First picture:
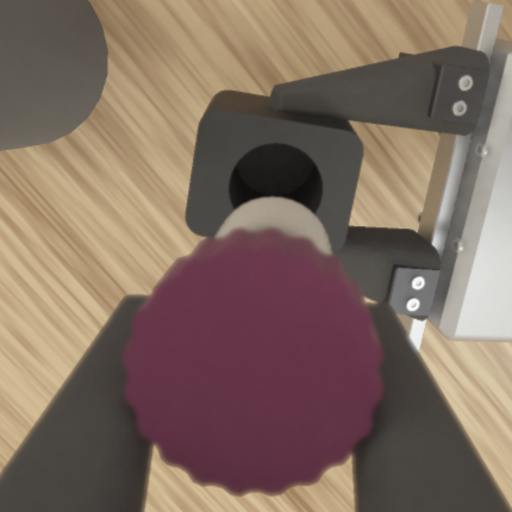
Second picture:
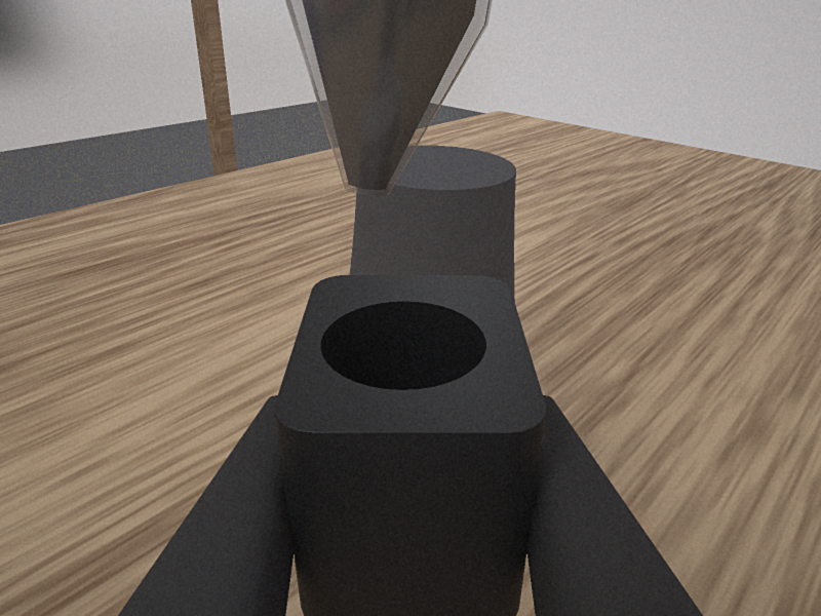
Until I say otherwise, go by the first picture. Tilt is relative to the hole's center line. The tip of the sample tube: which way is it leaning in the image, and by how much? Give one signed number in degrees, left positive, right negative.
-2.0°
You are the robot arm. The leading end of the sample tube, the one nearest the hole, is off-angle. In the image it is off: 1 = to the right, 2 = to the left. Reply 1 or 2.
1
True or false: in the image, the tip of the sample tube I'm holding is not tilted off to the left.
True
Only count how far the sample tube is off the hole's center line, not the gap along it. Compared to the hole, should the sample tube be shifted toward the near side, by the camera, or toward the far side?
Toward the near side, 5.4 mm.
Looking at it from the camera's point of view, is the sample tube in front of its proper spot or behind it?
behind
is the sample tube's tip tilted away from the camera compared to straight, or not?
yes
